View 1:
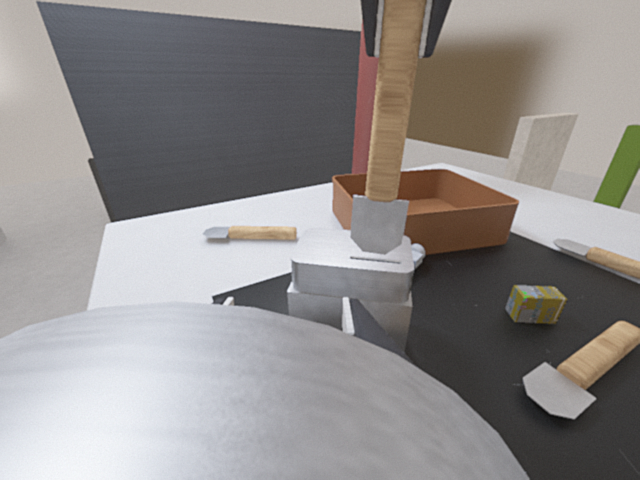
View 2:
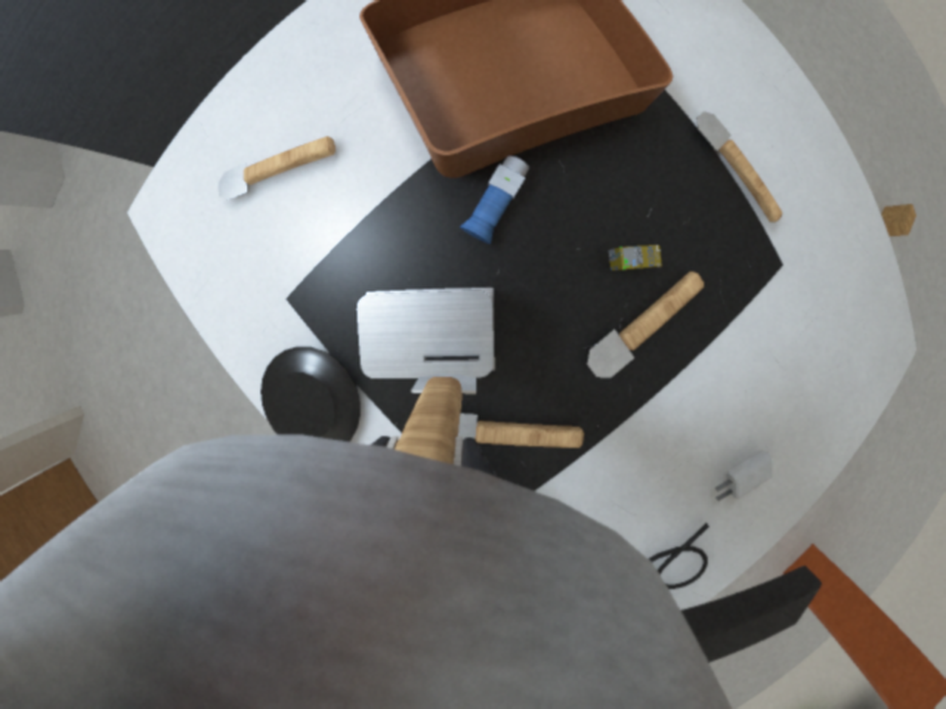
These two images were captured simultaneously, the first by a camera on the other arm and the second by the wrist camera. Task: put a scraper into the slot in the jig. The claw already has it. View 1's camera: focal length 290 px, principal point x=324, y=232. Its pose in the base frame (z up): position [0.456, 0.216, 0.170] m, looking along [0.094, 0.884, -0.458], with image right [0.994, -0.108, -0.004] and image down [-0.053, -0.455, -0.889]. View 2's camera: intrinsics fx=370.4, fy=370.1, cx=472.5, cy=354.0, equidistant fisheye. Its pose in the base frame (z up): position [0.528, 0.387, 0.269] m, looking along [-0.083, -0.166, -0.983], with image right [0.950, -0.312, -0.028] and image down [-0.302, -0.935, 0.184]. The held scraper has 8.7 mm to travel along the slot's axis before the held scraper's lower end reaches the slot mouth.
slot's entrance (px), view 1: x=375, y=259
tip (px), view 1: x=373, y=253
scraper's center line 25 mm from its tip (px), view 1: x=379, y=211
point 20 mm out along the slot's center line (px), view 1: x=377, y=229
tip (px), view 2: x=448, y=375
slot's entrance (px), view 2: x=451, y=358
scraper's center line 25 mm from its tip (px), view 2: x=445, y=387
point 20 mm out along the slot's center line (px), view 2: x=448, y=366
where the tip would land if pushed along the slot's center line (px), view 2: x=449, y=371
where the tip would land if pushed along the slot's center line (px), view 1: x=372, y=266
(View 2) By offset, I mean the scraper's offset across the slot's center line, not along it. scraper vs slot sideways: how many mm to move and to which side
1 mm, right
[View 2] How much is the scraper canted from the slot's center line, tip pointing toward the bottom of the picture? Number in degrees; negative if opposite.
1
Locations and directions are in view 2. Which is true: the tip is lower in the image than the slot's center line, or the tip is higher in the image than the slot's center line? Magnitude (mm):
lower, 7 mm
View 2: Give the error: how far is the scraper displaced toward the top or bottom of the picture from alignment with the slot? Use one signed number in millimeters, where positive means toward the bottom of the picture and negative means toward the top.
+7 mm
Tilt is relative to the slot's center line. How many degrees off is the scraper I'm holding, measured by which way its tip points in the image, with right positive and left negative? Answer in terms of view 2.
-2°
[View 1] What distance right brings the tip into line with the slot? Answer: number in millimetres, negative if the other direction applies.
1
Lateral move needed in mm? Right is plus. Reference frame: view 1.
1 mm
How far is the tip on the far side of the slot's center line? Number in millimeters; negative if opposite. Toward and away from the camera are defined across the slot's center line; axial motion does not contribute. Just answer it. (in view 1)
-7
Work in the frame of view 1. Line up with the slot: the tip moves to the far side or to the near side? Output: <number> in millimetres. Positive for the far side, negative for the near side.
7
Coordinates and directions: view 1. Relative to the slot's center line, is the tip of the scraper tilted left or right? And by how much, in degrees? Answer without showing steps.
left, 2 degrees
